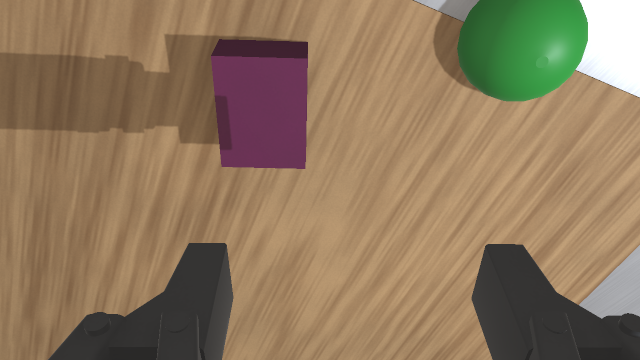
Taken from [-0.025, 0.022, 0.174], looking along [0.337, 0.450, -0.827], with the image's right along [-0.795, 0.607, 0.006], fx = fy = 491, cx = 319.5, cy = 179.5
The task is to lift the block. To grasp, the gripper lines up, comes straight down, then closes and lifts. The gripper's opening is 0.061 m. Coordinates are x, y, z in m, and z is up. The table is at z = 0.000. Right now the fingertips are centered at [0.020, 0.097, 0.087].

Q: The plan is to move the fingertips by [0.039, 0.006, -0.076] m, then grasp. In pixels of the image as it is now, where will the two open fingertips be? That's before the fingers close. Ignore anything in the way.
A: [196, 188] and [346, 189]

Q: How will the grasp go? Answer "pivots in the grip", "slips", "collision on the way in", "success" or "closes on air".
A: closes on air

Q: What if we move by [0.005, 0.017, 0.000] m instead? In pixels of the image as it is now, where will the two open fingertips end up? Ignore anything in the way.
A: [262, 317] and [492, 318]

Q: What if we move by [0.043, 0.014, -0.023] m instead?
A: [171, 305] and [358, 305]

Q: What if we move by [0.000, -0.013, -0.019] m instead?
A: [205, 192] and [435, 194]

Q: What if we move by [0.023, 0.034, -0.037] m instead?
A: [263, 281] and [434, 281]

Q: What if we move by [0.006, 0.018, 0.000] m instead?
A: [261, 322] and [489, 322]

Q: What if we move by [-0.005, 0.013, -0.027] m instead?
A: [286, 223] and [489, 224]

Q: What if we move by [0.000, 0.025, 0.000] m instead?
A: [293, 324] and [519, 325]
